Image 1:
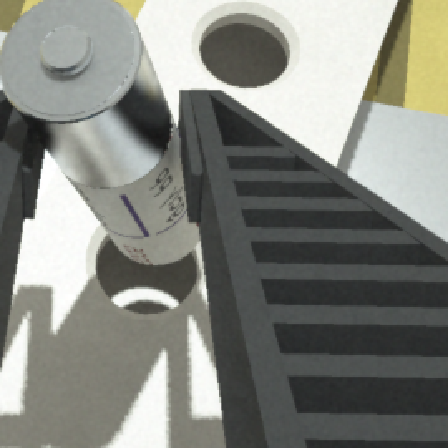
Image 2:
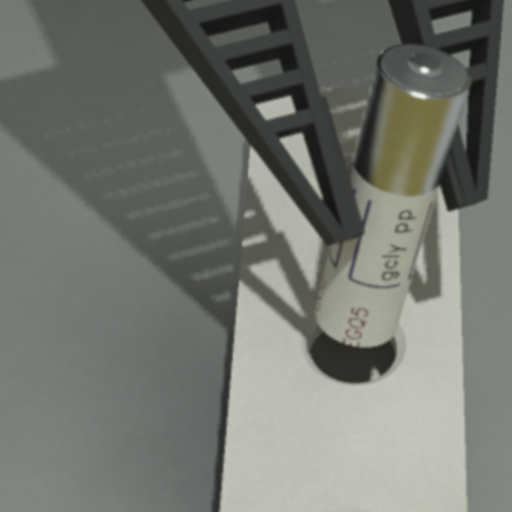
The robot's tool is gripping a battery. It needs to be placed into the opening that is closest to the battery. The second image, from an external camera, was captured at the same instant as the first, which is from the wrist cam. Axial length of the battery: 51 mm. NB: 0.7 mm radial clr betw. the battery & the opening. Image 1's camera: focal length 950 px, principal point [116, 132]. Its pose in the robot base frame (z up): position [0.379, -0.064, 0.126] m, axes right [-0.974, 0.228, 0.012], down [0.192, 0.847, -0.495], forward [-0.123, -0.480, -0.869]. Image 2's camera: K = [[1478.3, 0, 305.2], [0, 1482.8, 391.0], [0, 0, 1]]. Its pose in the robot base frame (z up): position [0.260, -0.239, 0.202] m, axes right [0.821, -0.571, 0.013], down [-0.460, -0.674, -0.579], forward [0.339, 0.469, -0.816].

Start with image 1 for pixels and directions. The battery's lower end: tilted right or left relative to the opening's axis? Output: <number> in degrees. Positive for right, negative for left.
+12

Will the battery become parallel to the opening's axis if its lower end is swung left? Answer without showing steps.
yes

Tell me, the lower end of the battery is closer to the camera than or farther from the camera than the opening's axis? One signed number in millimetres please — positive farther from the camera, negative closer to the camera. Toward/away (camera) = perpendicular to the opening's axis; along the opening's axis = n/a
+3

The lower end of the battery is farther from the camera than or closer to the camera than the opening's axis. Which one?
farther

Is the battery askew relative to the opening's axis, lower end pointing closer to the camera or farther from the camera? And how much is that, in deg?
8 deg farther
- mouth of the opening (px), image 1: [147, 260]
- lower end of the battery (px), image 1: [158, 217]
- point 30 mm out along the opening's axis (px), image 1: [157, 168]
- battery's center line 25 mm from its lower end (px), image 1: [122, 151]
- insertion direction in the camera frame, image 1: [-0.01, 0.49, 0.87]
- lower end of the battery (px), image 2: [355, 319]
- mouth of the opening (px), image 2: [353, 342]
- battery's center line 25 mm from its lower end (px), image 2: [387, 203]
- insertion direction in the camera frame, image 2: [-0.01, 0.58, 0.82]
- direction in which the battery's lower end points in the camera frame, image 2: [-0.18, 0.71, 0.69]
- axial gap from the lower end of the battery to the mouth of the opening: 10 mm
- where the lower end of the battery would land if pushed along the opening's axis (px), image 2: [353, 355]
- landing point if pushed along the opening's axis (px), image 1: [154, 244]
